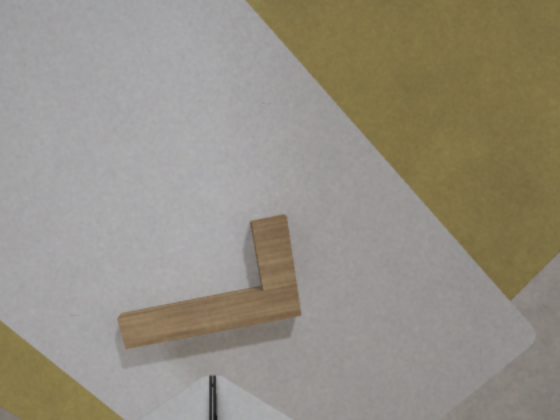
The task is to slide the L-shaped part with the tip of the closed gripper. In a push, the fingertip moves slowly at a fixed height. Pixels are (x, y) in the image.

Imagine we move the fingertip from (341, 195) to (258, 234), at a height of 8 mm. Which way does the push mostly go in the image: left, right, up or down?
left

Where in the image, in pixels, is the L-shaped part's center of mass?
(226, 298)

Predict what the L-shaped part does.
It slides, and turns counterclockwise by about 10° (seen from above).
